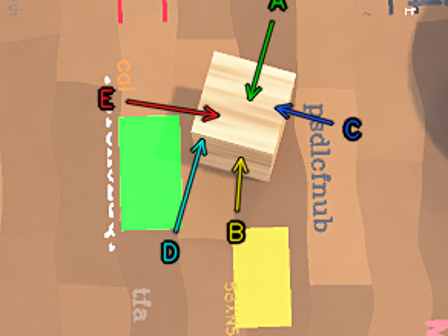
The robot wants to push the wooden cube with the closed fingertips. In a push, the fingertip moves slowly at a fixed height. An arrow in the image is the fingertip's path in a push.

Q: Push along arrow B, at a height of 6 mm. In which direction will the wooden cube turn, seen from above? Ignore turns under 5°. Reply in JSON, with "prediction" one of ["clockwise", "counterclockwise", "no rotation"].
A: {"prediction": "no rotation"}
